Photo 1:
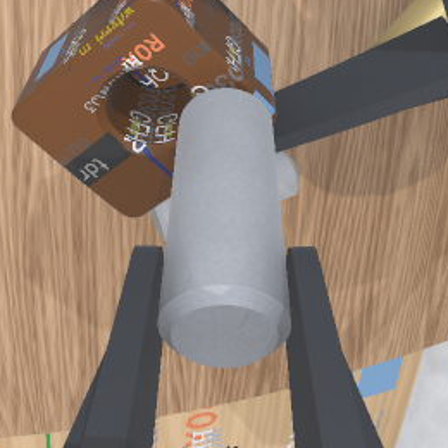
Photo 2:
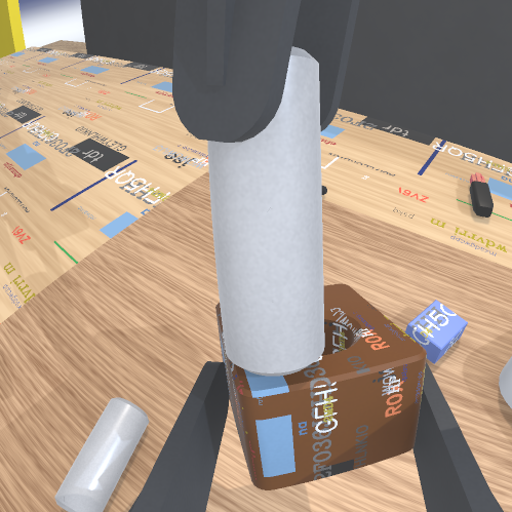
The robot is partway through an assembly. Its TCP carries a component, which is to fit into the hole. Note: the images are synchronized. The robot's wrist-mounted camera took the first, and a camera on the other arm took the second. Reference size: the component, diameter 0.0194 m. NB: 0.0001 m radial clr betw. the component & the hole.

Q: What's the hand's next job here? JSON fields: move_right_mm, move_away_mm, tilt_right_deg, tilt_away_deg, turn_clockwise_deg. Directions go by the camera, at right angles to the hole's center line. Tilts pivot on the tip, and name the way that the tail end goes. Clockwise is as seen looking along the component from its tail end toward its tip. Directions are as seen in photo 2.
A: {"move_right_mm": 8.1, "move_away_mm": 14.3, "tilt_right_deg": 0, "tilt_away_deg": 0, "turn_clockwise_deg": 0}
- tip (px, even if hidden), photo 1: (225, 122)
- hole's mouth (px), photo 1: (148, 112)
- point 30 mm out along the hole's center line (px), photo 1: (131, 205)
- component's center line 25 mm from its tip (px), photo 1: (225, 200)
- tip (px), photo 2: (275, 354)
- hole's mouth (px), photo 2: (312, 330)
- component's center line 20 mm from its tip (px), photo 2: (269, 259)
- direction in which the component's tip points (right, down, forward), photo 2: [0.02, 0.98, 0.18]
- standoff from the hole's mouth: 2.4 mm
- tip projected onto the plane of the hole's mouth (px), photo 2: (276, 364)
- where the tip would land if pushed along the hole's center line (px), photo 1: (225, 116)
